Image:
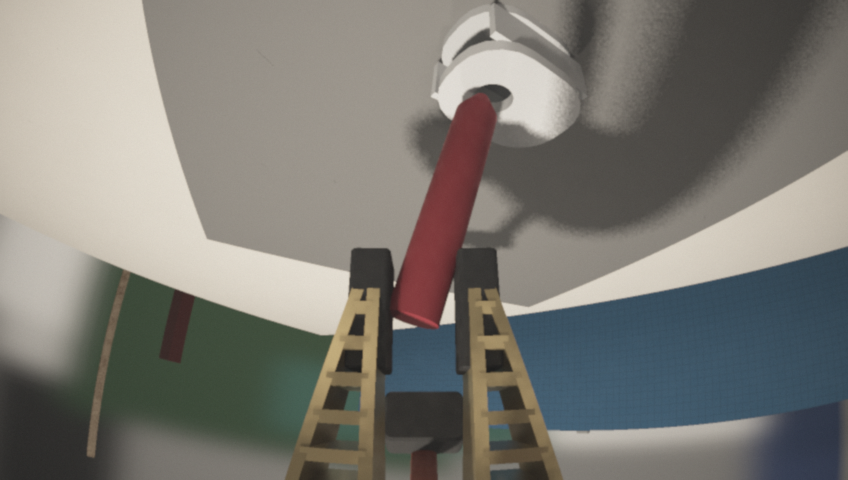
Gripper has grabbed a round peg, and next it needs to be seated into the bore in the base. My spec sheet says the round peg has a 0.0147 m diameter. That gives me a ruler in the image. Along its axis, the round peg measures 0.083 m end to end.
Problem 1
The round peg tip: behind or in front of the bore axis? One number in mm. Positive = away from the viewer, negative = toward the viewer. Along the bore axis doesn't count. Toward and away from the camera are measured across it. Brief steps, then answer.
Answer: Tip at (481, 97), bore at (492, 98)
Gap along the axis ≈ 2.0 mm
Pushed straight in, it lands at (481, 94)
Its miss has a component of 4.5 px toward the viewer
Scale that way ≈ 1.91 px/mm
Offset = 4.5 / 1.91 = 2.4 mm
Answer: -2.4
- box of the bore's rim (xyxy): [472, 83, 513, 112]
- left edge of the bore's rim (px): (472, 98)
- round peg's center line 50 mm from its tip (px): (445, 214)
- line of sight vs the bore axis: 45 degrees
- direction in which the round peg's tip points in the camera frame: [0.29, -0.87, 0.39]
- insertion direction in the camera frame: [0.09, -0.91, 0.41]
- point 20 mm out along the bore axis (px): (493, 140)
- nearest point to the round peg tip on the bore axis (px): (492, 102)
